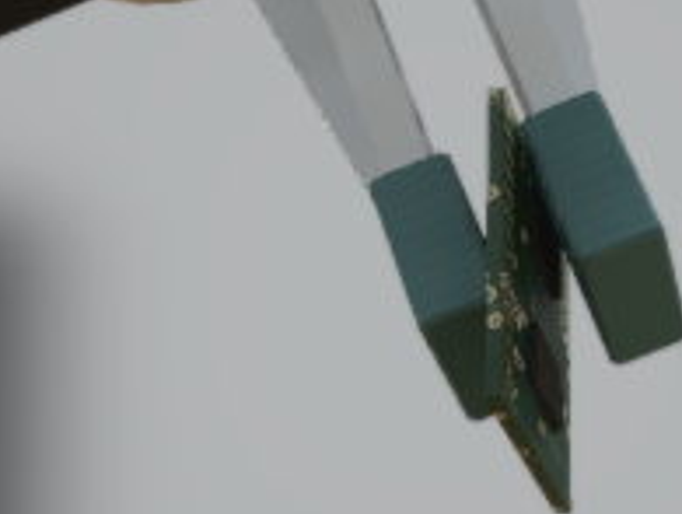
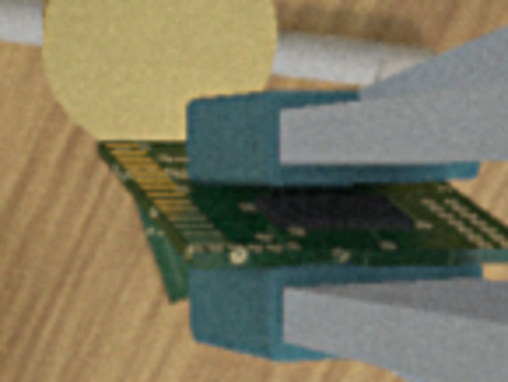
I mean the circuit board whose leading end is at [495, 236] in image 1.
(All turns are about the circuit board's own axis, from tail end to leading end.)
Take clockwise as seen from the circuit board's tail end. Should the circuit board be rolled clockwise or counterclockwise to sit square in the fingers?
Clockwise
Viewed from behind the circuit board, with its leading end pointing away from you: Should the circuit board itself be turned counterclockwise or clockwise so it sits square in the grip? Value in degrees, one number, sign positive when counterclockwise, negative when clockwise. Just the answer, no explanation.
-20
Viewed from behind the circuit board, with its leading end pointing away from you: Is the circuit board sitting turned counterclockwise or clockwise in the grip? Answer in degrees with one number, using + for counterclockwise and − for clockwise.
20
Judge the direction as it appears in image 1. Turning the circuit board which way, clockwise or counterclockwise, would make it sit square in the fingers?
Counterclockwise
